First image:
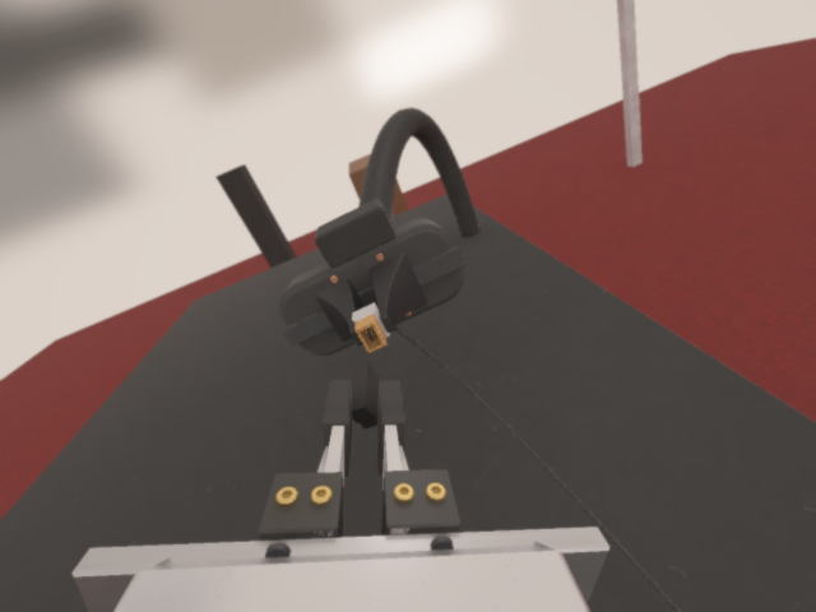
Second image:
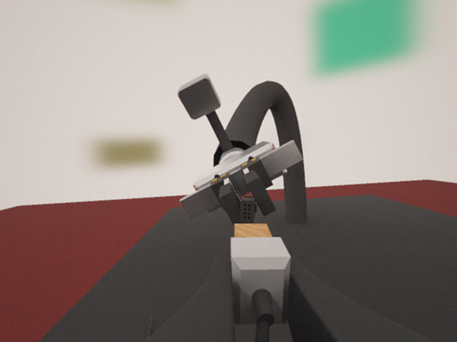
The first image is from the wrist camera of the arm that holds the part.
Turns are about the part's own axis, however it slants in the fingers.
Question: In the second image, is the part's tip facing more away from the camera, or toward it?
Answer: Toward

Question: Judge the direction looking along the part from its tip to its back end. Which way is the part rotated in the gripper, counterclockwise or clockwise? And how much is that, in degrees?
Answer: Clockwise, 30°
